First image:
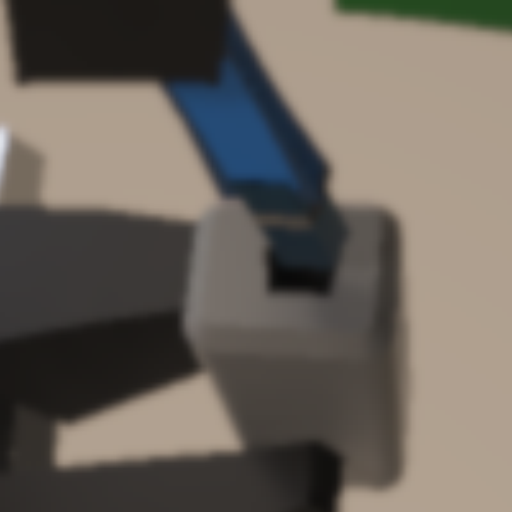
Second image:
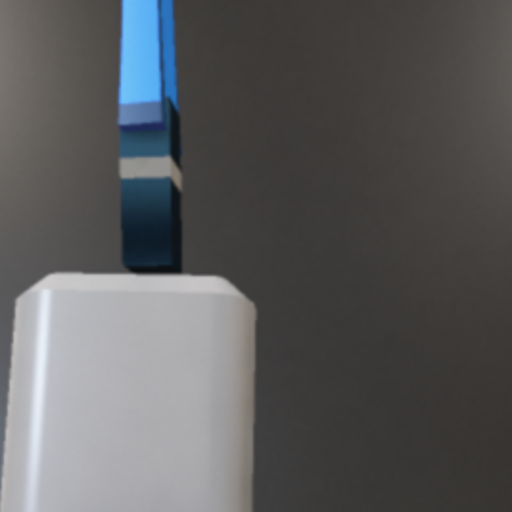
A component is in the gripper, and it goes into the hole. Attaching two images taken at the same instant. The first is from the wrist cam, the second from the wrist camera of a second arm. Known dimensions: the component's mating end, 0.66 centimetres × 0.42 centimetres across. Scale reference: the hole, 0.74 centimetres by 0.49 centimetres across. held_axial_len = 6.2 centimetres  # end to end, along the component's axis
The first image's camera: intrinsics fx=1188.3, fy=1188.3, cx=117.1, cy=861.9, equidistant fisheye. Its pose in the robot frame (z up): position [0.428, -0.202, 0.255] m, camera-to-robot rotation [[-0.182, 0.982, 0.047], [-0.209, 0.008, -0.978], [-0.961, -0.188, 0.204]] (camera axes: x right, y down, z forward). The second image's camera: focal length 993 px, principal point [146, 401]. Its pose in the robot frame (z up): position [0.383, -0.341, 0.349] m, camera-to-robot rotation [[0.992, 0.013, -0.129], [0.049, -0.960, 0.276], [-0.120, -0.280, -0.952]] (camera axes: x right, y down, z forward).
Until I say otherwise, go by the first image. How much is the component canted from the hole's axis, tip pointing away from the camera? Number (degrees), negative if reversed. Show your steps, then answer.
Tip at [313, 249]
20 mm back along its center line: [243, 127]
If it were straight, that would be at [287, 134]
The difference has a component of 18.2 px further from the camera
At about 9.59 px/mm, that's 18.2 / 9.59 = 1.9 mm
Its tail end leans asin(1.9 / 20) = 5° that way, so its tip points nearer to the camera
So: -5
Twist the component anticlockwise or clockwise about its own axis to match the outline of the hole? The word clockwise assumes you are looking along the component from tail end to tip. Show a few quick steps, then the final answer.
Across its tip, its midline runs from [282, 247] to [345, 252]
Matched to the hole, that would run from [281, 251] to [346, 248]
So it's rolled about 8° clockwise
So: anticlockwise
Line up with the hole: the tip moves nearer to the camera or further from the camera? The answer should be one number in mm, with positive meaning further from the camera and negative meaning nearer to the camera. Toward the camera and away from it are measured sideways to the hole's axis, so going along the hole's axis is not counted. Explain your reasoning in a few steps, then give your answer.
The first image: tip at [313, 249], hole at [301, 271]
The second image: tip at [153, 271], hole at [150, 315]
Let g be the gap along the axis, d the offset away from the first image's camera, and s the offset to the right in the first image
s ≈ 1.6 mm
In the first image it looks 1.8 mm out along the axis: 0.48 g + 0.88 d - 0.01 s = 1.8
In the second image it looks 3.9 mm out along the axis: 0.95 g + 0.06 d - 0.31 s = 3.9
Solving: g = 4.7 mm, d = -0.5 mm
So: +0.5
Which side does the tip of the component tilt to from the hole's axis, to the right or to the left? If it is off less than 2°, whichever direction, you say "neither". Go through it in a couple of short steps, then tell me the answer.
Tip at [313, 249]
20 mm back along its center line: [243, 127]
If it were straight, that would be at [287, 134]
The difference has a component of 42.0 px to the left
At about 12.33 px/mm, that's 42.0 / 12.33 = 3.4 mm
Its tail end leans asin(3.4 / 20) = 10° that way, so its tip points to the right
So: right
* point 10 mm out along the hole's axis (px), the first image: [289, 221]
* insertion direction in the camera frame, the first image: [0.25, 0.00, 0.97]
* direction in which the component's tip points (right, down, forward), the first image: [0.42, 0.07, 0.90]
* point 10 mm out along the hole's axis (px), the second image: [155, 207]
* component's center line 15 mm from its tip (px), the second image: [151, 104]
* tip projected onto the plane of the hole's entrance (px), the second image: [151, 321]
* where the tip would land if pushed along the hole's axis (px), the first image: [318, 271]
